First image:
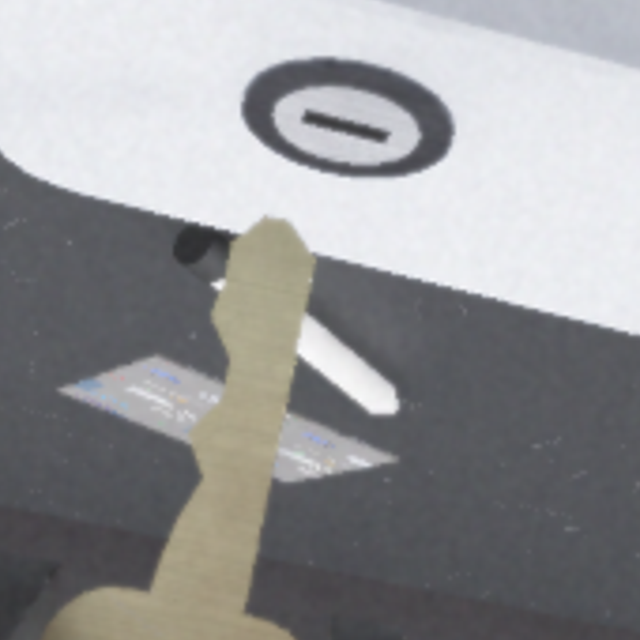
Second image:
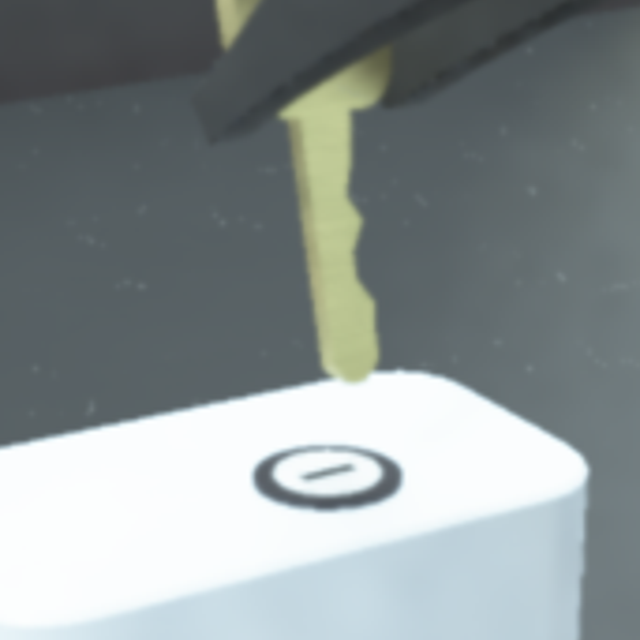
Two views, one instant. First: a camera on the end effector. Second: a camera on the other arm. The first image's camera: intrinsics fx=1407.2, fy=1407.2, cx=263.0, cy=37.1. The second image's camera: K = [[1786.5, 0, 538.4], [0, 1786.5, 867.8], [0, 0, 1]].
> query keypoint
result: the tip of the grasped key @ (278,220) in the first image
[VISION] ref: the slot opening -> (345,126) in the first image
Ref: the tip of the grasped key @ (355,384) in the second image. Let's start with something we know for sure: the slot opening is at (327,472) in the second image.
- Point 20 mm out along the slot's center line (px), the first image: (312,318)
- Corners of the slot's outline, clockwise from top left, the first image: (306,108), (392,131), (384,144), (299,122)
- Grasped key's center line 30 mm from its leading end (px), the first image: (204,560)
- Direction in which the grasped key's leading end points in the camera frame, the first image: [0.21, -0.91, 0.35]
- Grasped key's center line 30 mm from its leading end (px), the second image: (323,143)
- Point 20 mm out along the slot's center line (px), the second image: (323,326)
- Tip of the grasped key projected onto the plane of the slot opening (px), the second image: (357,465)
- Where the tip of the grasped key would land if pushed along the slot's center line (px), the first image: (298,114)
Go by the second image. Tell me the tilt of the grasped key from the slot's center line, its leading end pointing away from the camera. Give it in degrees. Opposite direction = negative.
-10
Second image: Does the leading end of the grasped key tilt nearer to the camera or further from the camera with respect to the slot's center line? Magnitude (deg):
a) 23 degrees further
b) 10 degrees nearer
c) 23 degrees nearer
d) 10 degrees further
b
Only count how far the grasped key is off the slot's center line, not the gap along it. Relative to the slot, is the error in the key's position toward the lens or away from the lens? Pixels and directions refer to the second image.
Away from the lens
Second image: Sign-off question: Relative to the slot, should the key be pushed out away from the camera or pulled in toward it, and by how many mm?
In toward the camera, 2.4 mm
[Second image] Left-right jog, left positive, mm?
4.0 mm
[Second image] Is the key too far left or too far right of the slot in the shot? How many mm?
Right, 4.0 mm
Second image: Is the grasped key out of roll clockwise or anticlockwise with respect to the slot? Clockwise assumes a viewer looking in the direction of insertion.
Anticlockwise
